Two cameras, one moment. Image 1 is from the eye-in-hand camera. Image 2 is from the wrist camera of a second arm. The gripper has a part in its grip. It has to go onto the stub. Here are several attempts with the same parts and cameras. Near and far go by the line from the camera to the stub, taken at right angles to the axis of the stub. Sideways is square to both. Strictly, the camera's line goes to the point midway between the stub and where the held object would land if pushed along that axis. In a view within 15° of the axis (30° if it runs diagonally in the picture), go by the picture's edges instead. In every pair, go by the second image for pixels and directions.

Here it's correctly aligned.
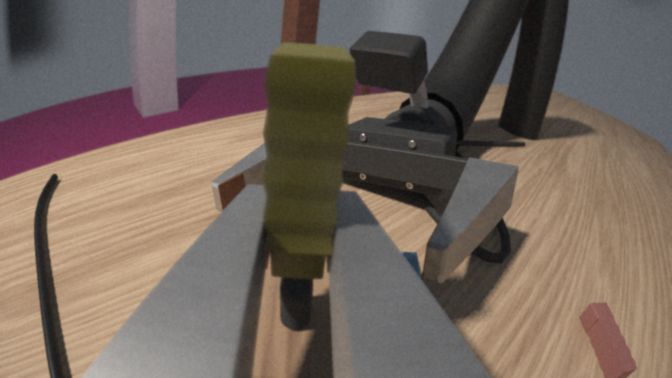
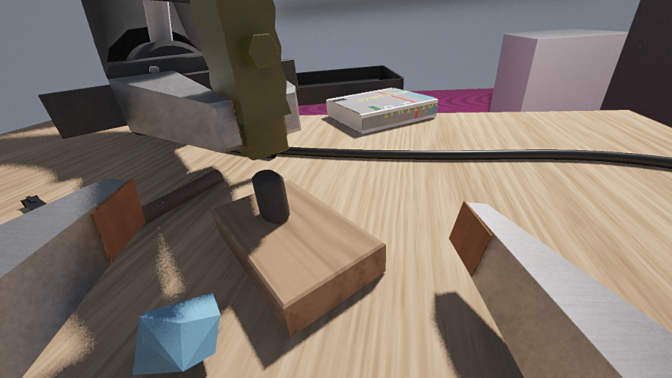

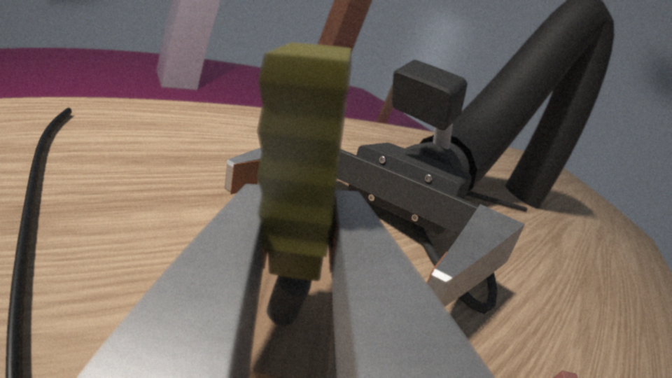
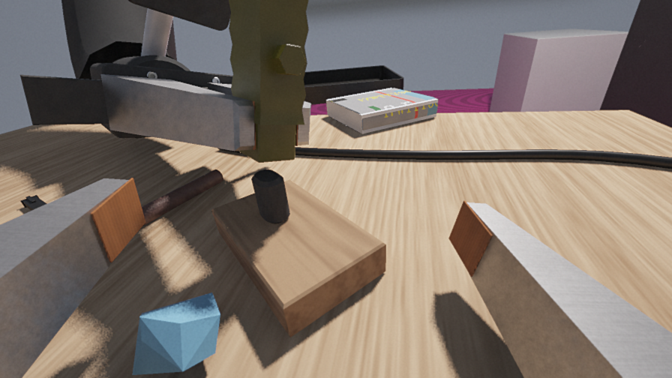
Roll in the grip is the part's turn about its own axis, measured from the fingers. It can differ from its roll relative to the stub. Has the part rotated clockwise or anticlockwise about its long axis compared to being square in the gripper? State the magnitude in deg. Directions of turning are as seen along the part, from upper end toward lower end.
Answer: 7 degrees clockwise
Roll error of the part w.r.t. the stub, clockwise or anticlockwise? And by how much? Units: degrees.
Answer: 0 degrees
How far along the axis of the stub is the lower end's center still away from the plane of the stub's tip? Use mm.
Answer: 8 mm

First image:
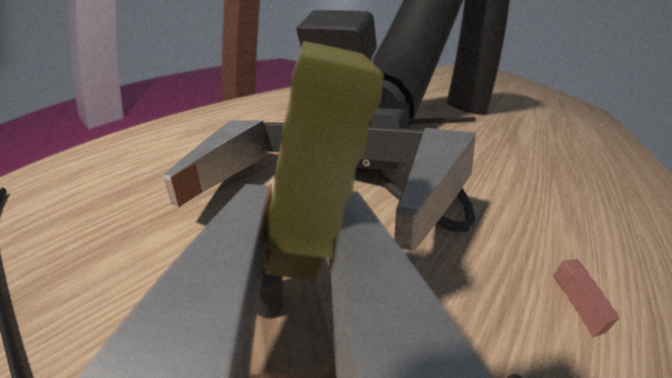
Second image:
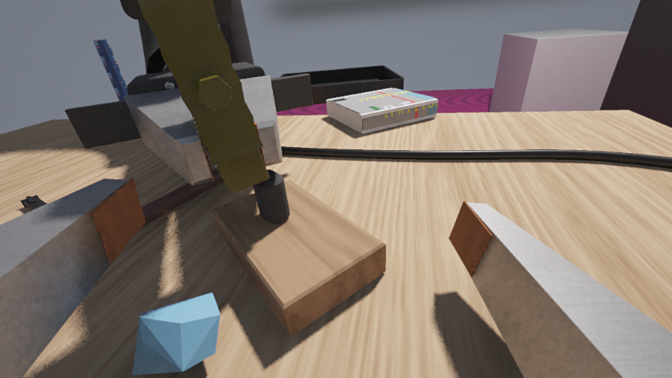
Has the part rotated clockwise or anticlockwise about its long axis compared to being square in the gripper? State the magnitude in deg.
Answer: 1 degree anticlockwise
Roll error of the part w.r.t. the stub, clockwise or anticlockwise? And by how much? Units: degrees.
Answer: 9 degrees clockwise
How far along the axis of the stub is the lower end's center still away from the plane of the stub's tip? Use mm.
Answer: 3 mm

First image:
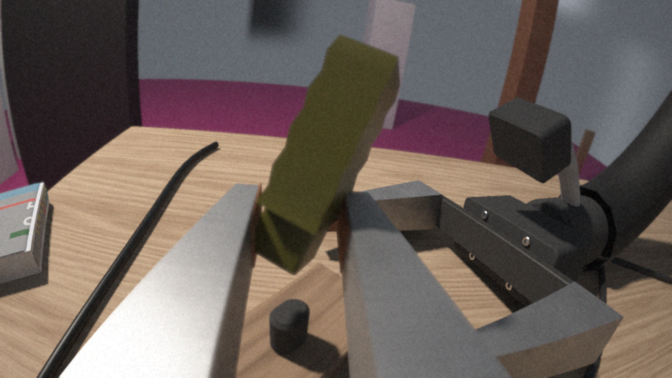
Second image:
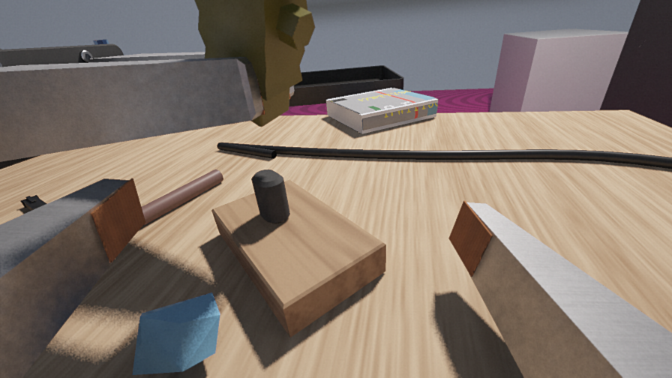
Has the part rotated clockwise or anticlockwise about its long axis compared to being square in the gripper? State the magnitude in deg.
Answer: 19 degrees clockwise
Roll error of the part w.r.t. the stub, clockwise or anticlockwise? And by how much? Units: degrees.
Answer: 19 degrees anticlockwise
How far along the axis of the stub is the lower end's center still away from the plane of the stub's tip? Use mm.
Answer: 28 mm

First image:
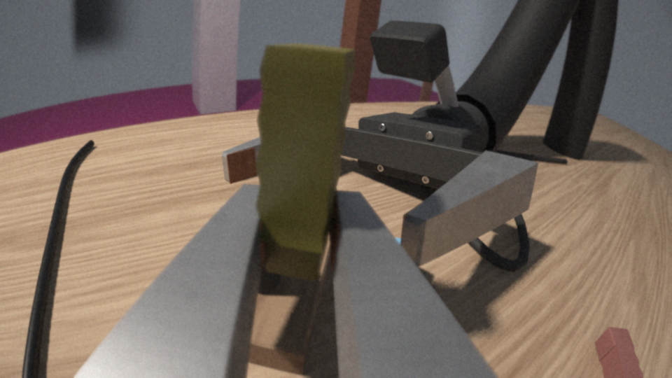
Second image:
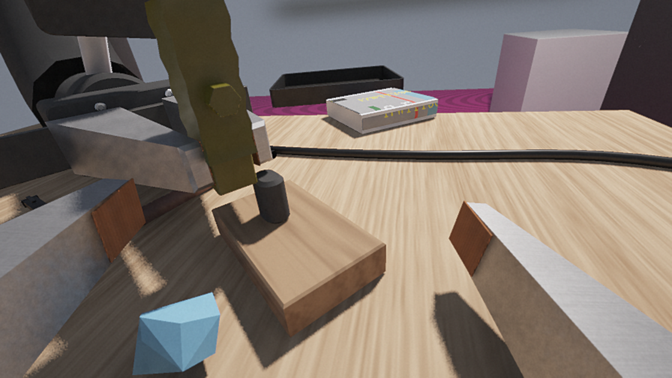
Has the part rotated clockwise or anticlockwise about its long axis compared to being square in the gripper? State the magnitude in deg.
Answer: 11 degrees clockwise
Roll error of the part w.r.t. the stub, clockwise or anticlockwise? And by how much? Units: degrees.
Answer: 0 degrees
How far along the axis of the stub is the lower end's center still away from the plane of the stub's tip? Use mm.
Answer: 1 mm

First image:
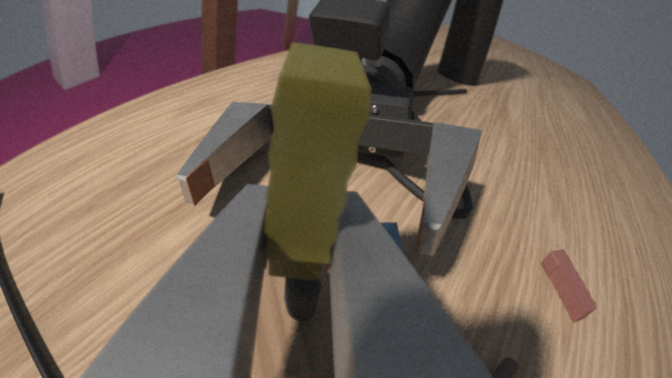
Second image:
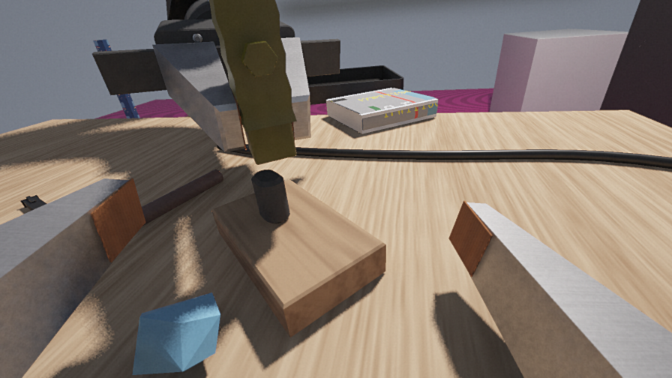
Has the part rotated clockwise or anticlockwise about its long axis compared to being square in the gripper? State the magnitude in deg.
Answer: 0 degrees
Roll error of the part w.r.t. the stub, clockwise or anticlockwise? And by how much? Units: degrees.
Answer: 15 degrees clockwise
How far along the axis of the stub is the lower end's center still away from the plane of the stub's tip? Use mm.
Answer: 10 mm
